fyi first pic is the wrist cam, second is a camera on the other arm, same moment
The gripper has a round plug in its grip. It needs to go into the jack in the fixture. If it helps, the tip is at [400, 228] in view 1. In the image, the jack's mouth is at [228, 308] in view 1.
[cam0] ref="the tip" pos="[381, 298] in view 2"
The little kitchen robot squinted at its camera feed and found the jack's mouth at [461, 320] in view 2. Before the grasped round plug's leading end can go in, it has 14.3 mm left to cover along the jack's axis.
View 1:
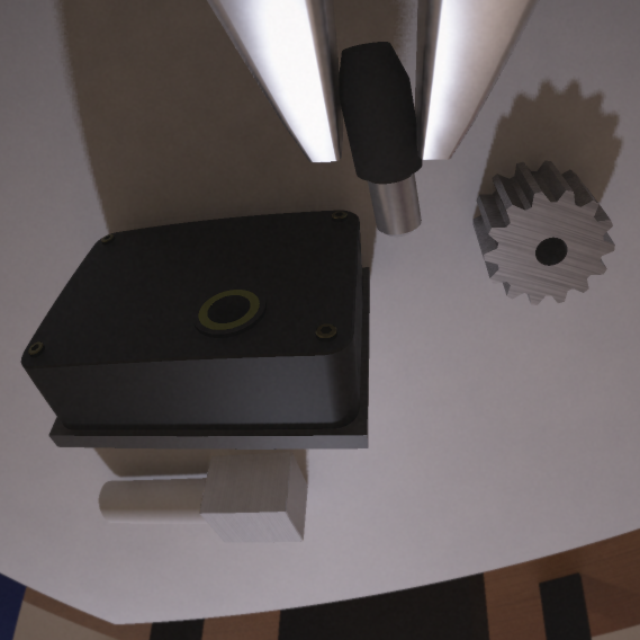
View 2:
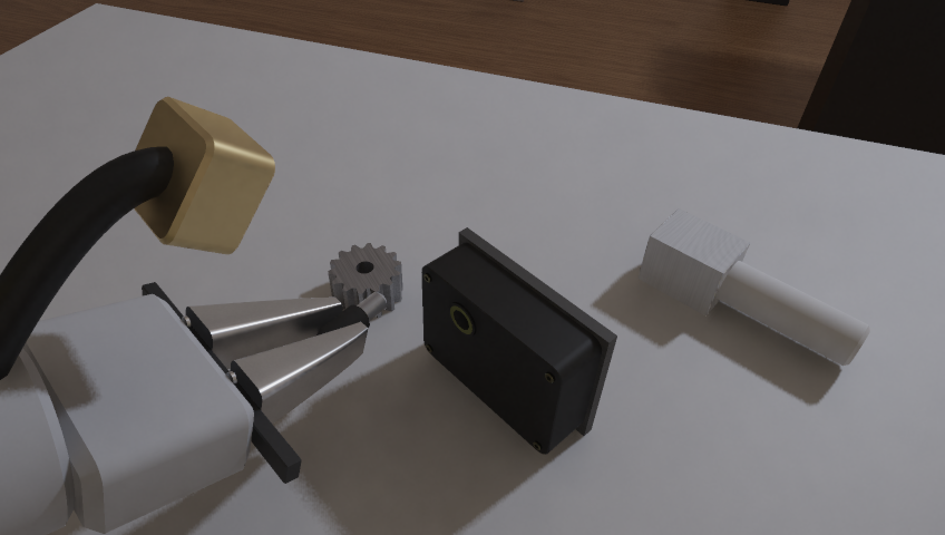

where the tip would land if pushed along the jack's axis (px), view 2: [406, 284]
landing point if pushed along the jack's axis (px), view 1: [399, 284]
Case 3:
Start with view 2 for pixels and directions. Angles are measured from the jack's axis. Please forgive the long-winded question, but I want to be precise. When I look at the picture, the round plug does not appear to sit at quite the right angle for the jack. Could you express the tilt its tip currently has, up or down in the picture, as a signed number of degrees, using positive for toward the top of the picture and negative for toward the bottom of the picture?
+7°
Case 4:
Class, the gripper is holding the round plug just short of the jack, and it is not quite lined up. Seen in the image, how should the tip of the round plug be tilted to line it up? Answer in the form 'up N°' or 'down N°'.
down 7°
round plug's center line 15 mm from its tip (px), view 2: [357, 318]
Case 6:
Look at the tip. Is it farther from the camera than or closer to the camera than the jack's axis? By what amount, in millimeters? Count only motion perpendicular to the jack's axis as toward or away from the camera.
27.4 mm farther
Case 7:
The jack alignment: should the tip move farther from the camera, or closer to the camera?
closer
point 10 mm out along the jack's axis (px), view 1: [218, 272]
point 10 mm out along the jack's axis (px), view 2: [443, 331]
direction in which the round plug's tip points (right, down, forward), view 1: [0.18, 0.63, 0.75]
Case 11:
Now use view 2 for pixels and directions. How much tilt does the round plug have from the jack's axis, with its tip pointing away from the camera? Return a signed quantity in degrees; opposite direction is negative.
5
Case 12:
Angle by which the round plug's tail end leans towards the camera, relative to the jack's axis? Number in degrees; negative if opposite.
5
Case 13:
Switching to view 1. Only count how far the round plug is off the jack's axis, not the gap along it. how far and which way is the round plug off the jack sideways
38.1 mm right
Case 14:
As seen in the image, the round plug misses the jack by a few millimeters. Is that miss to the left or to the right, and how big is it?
To the right, 38.1 mm
